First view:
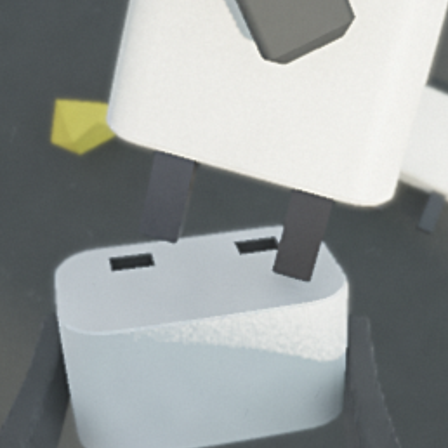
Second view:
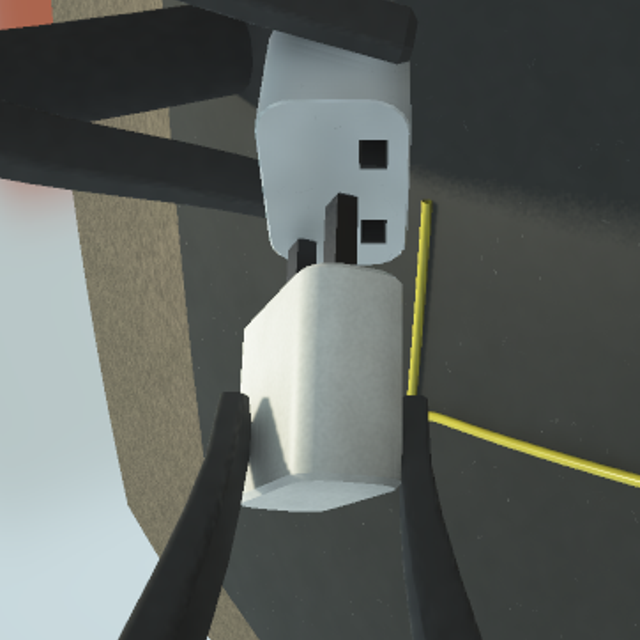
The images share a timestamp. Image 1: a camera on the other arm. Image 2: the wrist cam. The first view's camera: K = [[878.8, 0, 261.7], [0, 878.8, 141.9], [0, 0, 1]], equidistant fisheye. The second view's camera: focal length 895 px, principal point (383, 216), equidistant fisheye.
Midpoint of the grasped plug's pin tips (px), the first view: (225, 255)

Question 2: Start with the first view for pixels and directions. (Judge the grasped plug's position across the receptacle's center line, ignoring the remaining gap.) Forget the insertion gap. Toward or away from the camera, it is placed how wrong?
Too much toward the camera

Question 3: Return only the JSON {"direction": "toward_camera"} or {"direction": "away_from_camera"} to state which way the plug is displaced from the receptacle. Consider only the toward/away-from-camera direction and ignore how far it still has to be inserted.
{"direction": "toward_camera"}
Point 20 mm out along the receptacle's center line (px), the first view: (188, 144)
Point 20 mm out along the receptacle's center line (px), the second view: (371, 278)

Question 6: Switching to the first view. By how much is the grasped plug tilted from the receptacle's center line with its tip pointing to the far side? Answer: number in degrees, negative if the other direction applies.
-2.5

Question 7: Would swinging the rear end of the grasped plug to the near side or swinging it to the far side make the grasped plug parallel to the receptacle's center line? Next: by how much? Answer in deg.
2.5° to the near side

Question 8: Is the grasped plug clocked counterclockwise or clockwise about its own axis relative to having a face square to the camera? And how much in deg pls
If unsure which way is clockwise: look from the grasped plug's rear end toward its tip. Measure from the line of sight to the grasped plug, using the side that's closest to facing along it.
6.0° clockwise

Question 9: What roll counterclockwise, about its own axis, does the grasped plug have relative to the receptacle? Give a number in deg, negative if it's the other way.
-23.4
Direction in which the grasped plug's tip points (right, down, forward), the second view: [0.01, -0.90, 0.43]
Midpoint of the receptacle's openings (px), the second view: (373, 195)
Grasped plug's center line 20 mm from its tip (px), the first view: (254, 138)
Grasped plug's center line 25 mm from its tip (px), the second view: (316, 347)
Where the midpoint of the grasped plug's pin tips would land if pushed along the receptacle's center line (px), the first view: (226, 278)

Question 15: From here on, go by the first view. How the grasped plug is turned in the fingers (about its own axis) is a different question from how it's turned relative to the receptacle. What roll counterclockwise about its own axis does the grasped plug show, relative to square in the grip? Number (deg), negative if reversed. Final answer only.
-23.4
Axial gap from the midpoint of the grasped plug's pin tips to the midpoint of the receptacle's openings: 4 mm
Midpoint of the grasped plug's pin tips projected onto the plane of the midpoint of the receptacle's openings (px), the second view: (322, 206)
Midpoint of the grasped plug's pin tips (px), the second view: (321, 223)
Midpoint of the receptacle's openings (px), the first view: (195, 253)

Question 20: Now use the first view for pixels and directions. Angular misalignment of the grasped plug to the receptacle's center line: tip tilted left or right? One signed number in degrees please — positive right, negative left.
-15.3
